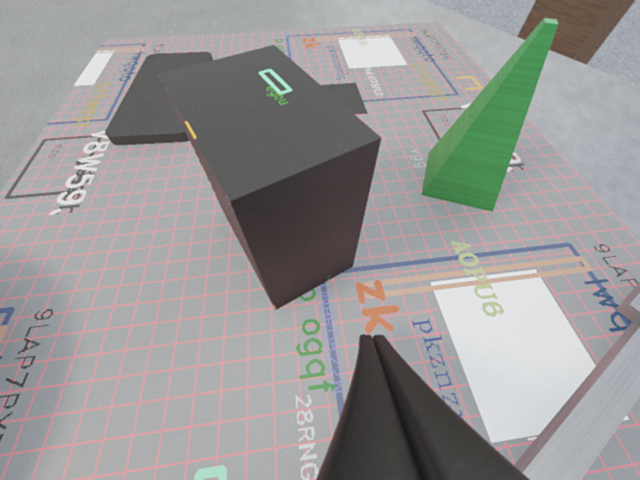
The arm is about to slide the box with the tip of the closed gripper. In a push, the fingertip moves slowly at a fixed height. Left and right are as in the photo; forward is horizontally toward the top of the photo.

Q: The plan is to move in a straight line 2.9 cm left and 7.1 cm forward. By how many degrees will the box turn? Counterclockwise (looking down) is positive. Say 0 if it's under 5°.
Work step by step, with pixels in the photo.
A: The push goes from [371, 348] to [312, 227].
In the photo, it goes mostly up.
The center of mass is at [274, 189]. Projected to the push's height, it's at [282, 227].
The push's line passes right of the center of mass.
Pushing up, right of the center of mass, turns it counterclockwise.
Answer: 18
